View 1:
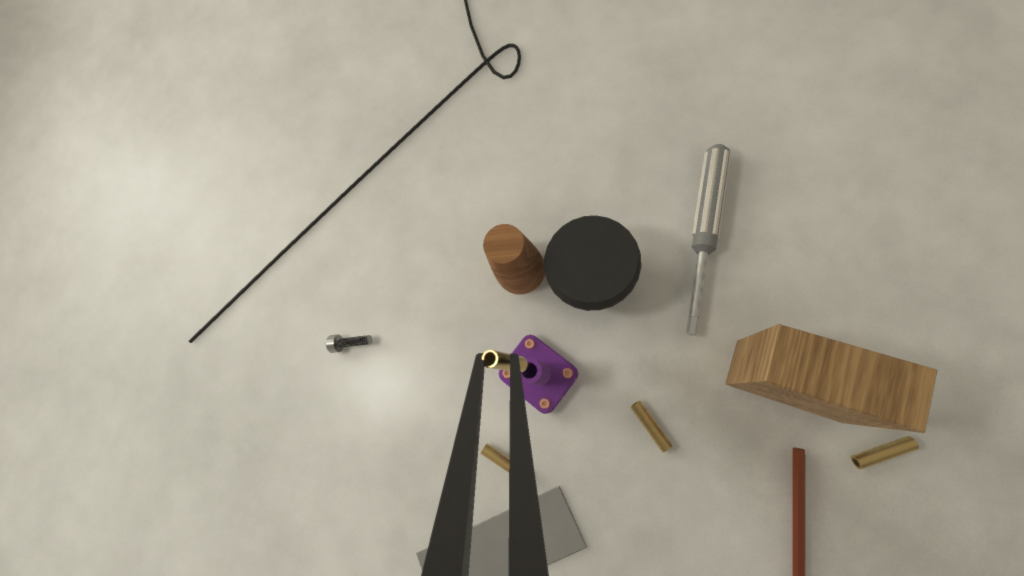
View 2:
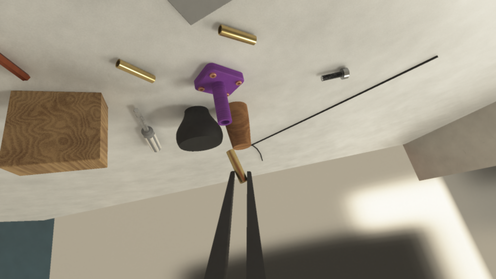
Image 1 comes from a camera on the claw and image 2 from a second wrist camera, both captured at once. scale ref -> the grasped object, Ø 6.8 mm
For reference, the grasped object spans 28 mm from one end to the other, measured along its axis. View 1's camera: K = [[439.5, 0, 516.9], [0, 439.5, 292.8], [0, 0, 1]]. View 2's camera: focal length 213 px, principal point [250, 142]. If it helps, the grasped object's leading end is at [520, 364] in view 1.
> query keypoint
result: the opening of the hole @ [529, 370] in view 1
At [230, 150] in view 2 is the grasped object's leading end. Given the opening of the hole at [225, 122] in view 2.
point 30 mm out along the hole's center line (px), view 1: [517, 366]
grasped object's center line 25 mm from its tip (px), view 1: [493, 359]
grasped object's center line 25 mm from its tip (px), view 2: [242, 178]
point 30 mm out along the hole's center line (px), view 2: [231, 155]
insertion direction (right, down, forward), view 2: [-0.20, -0.93, 0.32]
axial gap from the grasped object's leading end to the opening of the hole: 2.5 cm
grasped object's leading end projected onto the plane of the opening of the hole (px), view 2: [225, 123]
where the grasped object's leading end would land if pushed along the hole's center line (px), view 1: [529, 367]

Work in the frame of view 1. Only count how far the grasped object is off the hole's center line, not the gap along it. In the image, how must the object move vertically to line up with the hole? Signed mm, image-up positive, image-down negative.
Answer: -1 mm

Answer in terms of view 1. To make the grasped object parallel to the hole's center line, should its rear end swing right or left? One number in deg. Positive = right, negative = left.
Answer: 13.4

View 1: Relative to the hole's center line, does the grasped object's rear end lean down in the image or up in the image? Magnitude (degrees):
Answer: up, 0.8°

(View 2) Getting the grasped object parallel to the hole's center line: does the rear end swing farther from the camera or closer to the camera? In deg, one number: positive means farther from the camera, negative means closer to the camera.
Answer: -0.4
